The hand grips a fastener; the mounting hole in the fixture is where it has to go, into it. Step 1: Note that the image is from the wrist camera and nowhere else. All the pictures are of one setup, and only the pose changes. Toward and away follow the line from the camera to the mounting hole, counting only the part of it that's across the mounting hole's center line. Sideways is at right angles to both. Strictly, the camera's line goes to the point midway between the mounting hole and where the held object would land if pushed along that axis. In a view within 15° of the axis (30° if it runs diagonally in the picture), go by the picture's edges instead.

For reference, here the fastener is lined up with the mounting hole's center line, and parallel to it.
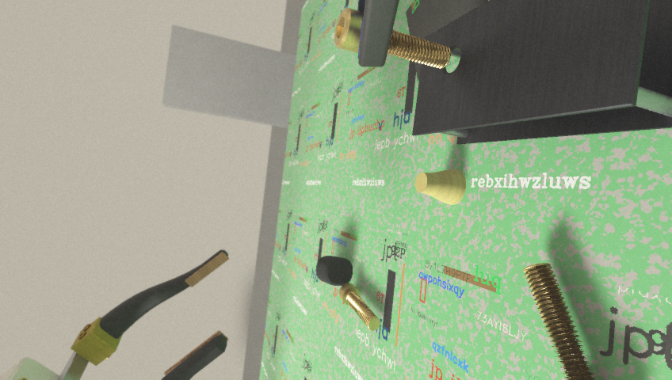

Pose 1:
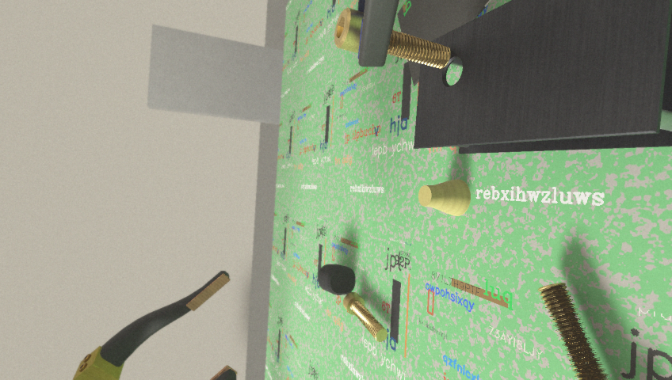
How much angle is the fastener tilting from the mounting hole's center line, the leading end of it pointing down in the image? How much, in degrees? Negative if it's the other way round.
2
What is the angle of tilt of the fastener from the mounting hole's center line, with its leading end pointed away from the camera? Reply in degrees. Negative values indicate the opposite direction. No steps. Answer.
-3
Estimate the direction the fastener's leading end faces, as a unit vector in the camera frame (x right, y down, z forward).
[0.93, 0.12, 0.35]

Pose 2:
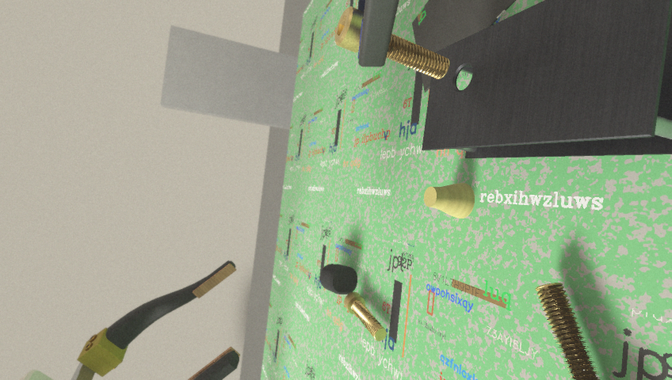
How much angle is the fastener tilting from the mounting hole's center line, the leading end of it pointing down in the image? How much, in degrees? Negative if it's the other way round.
6
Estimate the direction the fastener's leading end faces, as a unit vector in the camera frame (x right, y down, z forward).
[0.91, 0.23, 0.35]

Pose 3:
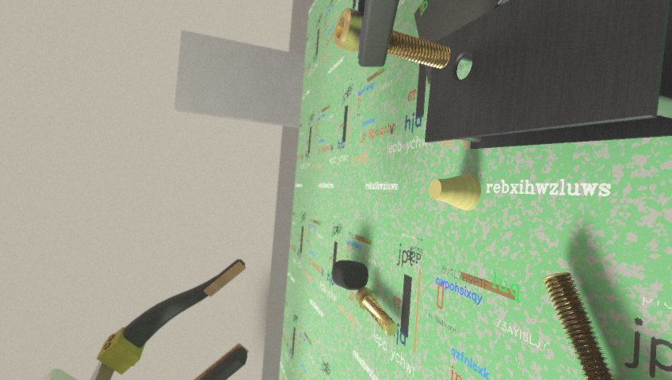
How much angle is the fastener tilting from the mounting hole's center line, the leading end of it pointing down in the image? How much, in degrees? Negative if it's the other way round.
3
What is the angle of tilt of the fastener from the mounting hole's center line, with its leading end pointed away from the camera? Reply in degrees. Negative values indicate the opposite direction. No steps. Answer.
1
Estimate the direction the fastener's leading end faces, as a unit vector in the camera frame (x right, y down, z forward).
[0.93, 0.12, 0.35]

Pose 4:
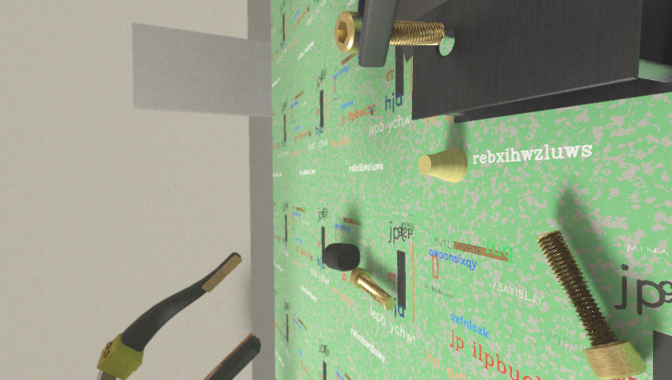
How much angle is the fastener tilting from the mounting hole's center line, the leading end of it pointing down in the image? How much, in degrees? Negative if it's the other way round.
-7
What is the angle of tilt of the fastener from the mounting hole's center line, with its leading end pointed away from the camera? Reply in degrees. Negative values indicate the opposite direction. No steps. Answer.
7
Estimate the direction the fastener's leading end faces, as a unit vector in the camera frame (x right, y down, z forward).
[0.88, -0.17, 0.44]

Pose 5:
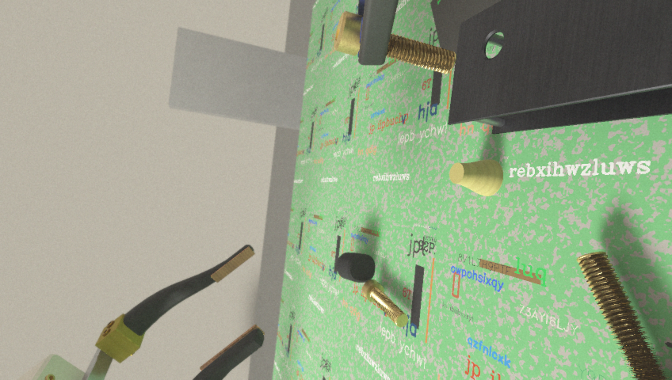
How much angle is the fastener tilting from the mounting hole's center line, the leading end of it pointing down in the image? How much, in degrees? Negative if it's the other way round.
0
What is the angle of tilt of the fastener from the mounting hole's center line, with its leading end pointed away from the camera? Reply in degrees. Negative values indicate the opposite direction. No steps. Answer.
-9
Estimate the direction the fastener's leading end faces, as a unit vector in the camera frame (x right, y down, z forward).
[0.96, 0.19, 0.20]

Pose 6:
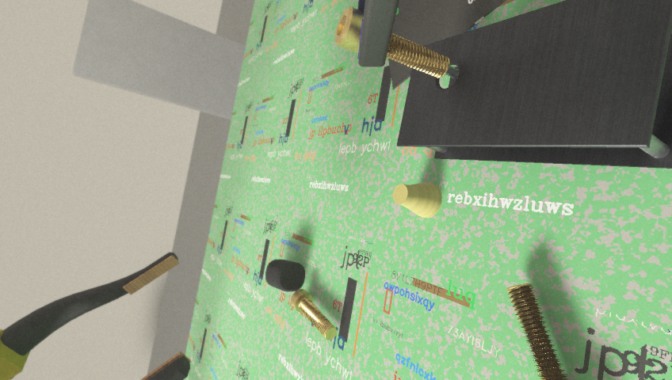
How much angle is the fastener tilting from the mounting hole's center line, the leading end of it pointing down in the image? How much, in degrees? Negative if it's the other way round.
-4
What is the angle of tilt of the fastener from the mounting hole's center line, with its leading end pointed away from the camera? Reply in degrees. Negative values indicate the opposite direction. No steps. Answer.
-11
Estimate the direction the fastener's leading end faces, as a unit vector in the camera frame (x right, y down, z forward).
[0.91, 0.22, 0.36]

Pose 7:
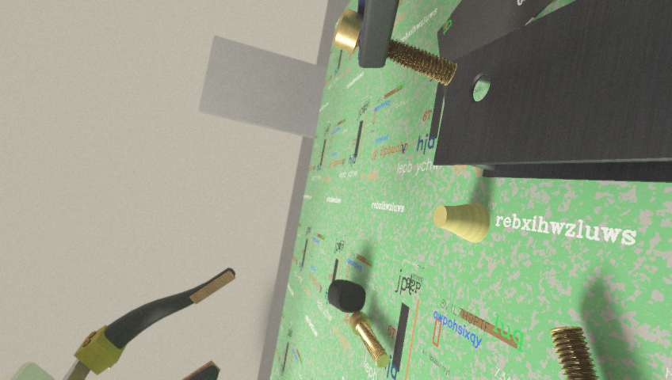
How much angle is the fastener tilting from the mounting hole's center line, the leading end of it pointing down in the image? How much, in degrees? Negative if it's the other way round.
5
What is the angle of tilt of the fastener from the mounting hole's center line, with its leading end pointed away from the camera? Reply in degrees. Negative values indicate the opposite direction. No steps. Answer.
-17
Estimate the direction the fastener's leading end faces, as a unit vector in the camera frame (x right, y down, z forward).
[0.92, 0.38, 0.03]
